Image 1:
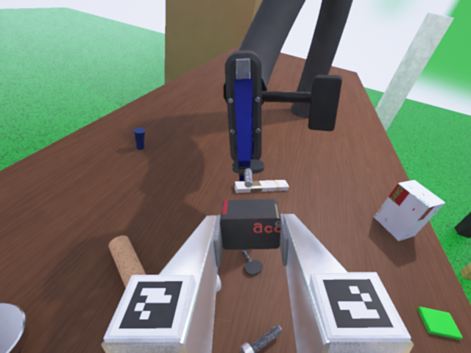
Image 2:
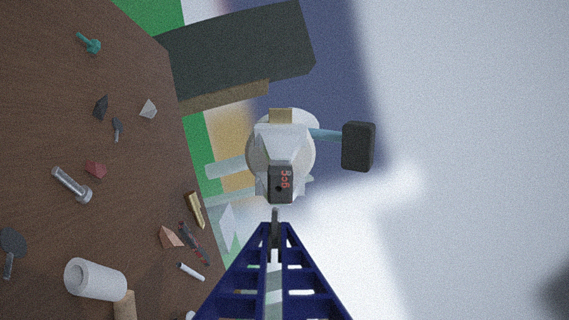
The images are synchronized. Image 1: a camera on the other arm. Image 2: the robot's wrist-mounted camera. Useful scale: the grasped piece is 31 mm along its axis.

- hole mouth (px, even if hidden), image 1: (250,213)

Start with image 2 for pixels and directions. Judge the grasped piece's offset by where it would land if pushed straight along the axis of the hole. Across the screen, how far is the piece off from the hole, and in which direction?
1.4 mm to the left

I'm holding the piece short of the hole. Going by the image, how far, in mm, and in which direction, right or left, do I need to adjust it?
1.4 mm, right
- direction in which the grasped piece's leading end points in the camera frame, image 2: [-0.01, -0.32, 0.95]
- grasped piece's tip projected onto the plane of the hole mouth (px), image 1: (248,216)
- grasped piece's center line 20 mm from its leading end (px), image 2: (275,226)
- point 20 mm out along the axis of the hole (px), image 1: (249,191)

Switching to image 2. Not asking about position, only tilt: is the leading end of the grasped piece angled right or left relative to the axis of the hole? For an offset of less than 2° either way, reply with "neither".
neither
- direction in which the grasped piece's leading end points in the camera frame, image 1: [-0.03, 0.49, -0.87]
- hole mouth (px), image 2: (278,189)
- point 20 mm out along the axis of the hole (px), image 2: (278,202)
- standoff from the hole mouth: 29.3 mm
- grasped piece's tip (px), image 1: (248,184)
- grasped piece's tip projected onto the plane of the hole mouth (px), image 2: (276,189)
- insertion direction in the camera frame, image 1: [-0.02, 0.50, -0.87]
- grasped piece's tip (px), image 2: (275,209)
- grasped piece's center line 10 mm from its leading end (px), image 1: (248,176)
